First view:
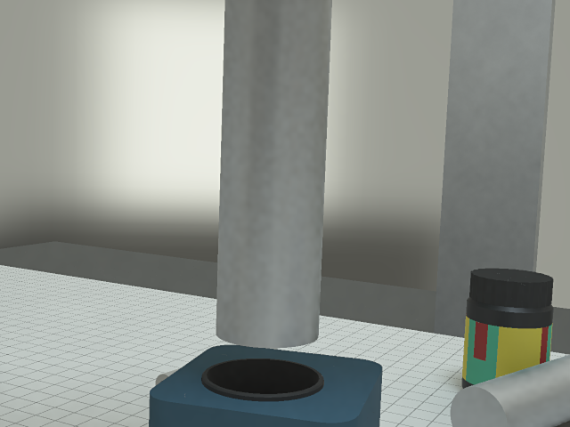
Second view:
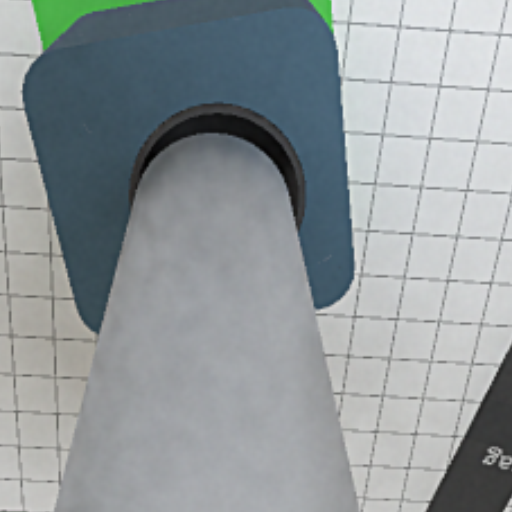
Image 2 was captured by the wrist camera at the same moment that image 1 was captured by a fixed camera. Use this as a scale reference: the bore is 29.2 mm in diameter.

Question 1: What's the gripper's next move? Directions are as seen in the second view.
It's lined up and straight, so push it straight in.
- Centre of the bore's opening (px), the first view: [263, 375]
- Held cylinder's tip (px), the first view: [267, 334]
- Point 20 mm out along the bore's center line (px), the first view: [265, 299]
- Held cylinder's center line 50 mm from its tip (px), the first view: [273, 140]
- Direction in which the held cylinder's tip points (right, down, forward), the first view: [-0.04, 0.99, 0.10]
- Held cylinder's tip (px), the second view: [212, 216]
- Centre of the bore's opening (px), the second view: [217, 200]
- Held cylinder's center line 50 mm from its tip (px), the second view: [210, 336]
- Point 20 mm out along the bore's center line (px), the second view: [217, 235]
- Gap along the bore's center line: 10.8 mm
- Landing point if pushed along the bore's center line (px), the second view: [212, 198]
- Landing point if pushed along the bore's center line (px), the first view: [265, 374]
